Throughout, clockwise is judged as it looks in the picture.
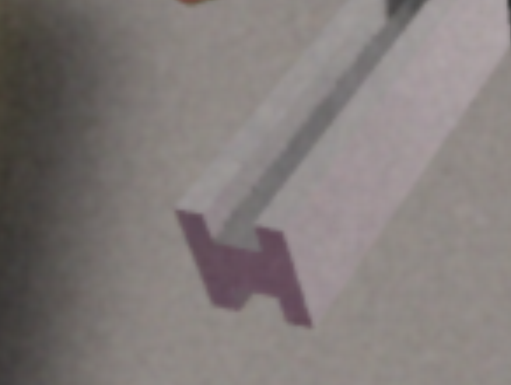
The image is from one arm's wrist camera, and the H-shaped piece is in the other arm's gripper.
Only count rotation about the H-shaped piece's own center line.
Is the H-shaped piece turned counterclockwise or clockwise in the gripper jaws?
clockwise
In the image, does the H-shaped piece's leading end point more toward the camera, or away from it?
toward
